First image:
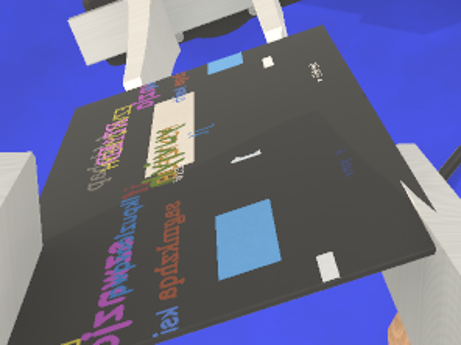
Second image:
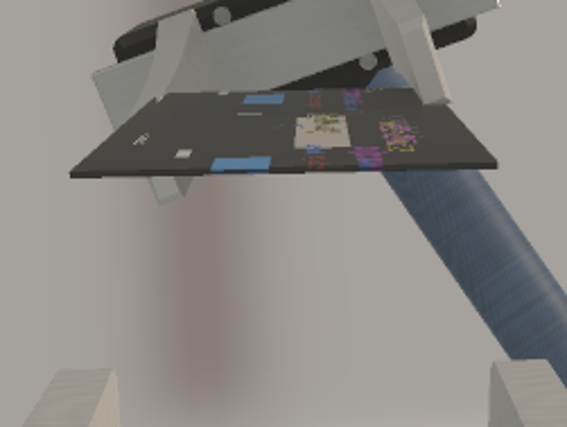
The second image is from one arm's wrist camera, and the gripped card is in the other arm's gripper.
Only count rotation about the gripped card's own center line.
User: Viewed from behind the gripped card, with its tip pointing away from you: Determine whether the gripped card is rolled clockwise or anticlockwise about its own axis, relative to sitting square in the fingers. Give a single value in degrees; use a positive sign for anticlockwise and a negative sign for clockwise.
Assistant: 18.6
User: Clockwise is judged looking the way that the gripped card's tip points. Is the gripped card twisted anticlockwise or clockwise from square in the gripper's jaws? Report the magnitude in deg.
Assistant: 18.6° anticlockwise
